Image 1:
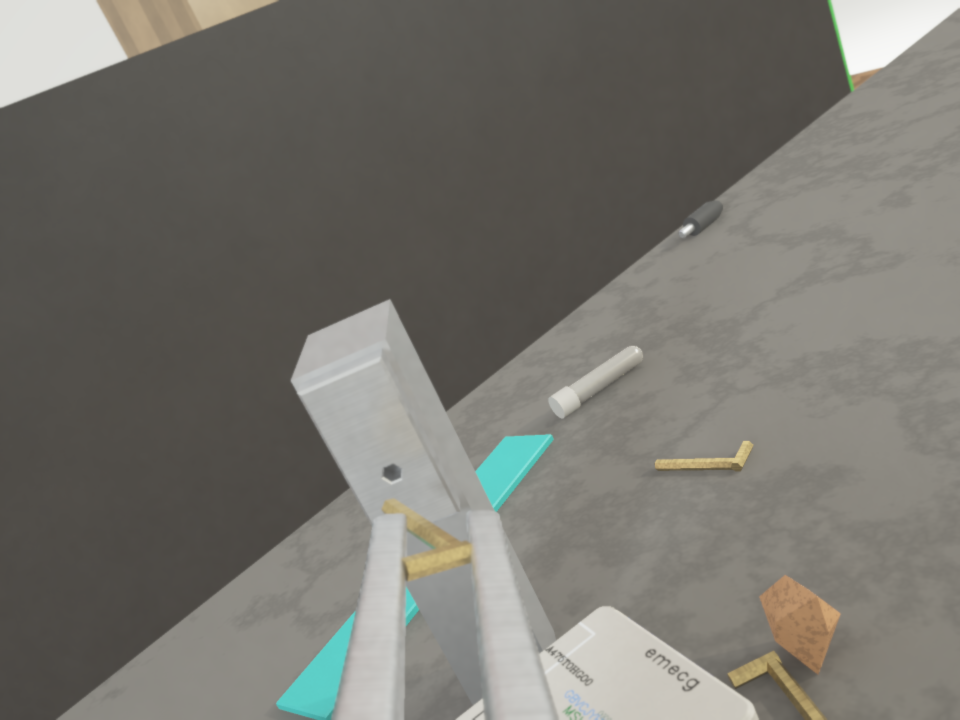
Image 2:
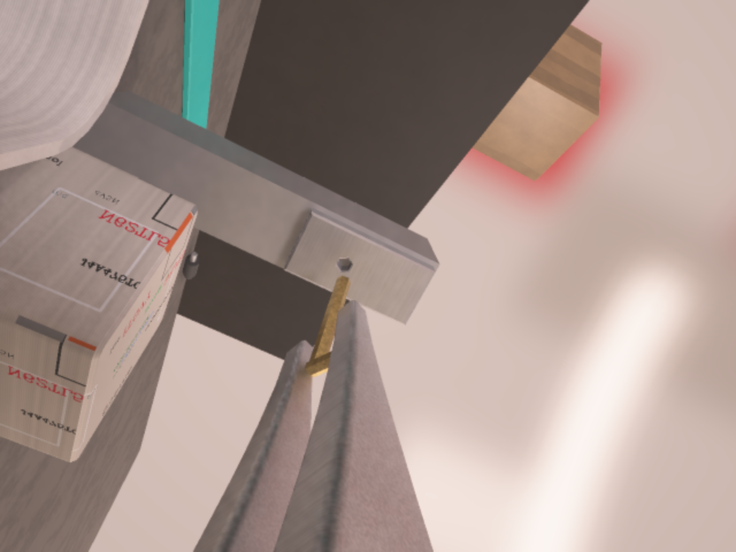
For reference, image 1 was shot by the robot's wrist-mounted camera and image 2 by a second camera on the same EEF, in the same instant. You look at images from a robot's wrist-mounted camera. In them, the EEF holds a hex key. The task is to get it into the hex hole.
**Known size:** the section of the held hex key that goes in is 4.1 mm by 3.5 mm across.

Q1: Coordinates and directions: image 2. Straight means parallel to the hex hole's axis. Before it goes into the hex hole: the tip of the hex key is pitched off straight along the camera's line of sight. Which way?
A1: Toward the lens

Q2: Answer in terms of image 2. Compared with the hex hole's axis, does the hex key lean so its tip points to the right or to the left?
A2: Right

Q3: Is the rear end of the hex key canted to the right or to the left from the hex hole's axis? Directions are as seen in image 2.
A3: Left

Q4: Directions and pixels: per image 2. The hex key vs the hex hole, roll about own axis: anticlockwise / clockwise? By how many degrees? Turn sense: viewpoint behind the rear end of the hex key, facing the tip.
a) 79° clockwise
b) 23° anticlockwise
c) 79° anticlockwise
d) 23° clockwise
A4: d

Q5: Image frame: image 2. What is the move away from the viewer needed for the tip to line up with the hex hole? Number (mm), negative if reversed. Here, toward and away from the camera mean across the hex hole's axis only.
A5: 0
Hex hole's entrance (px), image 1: (392, 473)
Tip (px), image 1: (389, 507)
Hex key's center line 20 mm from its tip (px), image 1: (432, 535)
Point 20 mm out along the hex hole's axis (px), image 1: (389, 519)
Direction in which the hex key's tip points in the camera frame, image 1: [-0.49, -0.13, 0.86]
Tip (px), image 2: (344, 280)
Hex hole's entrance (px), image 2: (344, 264)
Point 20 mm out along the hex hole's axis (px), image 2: (343, 287)
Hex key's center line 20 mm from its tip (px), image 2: (326, 333)
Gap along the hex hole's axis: 15 mm
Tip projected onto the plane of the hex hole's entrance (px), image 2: (344, 264)
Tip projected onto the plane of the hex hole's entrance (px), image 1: (391, 474)
